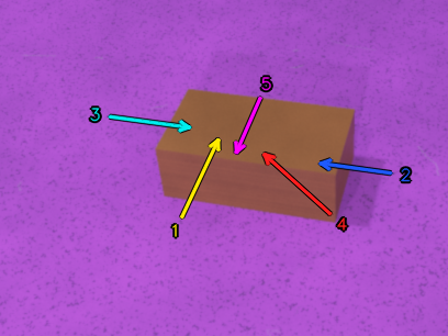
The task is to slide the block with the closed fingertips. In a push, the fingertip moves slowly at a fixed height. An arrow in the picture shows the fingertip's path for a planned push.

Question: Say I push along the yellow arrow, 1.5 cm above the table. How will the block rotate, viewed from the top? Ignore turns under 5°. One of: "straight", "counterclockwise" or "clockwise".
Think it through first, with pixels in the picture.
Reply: The push goes from (181, 216) to (218, 140).
In the picture, it goes mostly up.
The center of mass is at (258, 153).
The push's line passes left of the center of mass.
Pushing up, left of the center of mass, turns it clockwise.
Answer: clockwise
